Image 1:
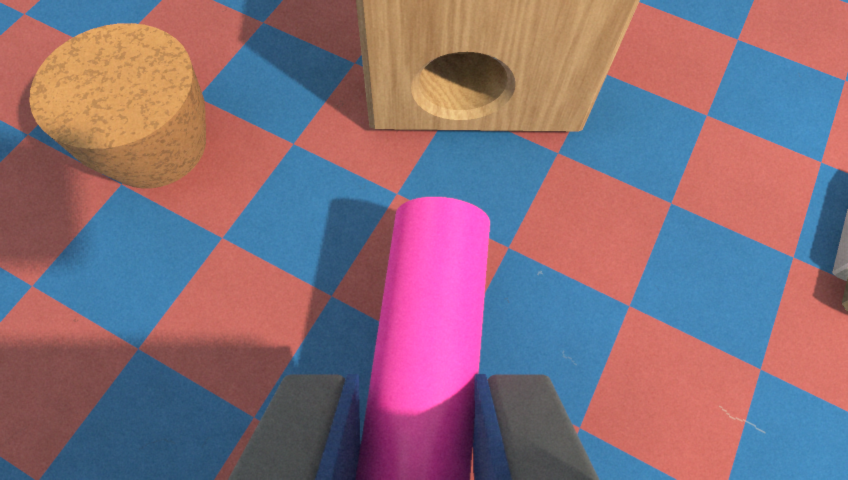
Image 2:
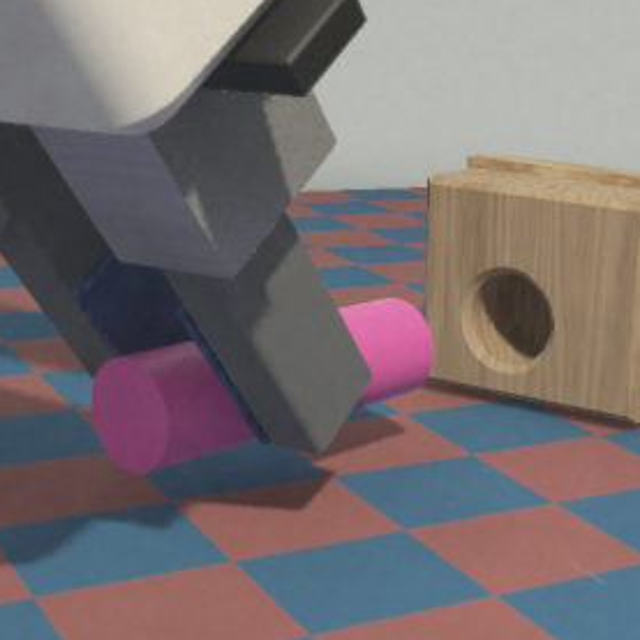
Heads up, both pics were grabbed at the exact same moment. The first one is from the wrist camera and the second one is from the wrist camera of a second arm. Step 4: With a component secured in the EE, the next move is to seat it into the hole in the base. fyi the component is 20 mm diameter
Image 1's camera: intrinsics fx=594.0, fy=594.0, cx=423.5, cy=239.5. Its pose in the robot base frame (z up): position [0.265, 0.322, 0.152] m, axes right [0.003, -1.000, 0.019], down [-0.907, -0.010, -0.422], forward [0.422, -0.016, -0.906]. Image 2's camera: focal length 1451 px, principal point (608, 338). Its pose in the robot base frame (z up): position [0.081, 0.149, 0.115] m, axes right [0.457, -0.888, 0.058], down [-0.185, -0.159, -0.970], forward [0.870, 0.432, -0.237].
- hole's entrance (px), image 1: (463, 88)
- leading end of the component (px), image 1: (442, 220)
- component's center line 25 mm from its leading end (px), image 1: (429, 334)
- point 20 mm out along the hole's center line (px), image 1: (465, 160)
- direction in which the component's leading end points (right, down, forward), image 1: [0.11, -0.90, 0.42]
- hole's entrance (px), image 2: (506, 320)
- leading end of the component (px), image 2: (396, 345)
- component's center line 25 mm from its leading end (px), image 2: (309, 368)
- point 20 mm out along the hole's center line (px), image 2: (458, 337)
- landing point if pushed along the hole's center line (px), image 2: (486, 316)
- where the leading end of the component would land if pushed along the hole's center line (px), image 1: (440, 87)

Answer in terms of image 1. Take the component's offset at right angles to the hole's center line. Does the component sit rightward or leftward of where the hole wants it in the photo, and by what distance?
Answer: Leftward, 5 mm

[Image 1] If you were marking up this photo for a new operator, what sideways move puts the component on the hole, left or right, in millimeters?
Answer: Right, 5 mm

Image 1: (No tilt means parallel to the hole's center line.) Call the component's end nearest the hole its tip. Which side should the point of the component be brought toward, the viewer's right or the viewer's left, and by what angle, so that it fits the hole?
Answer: The viewer's left, 7°

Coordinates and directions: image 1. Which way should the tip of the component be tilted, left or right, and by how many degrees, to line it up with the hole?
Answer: Left, 7 degrees
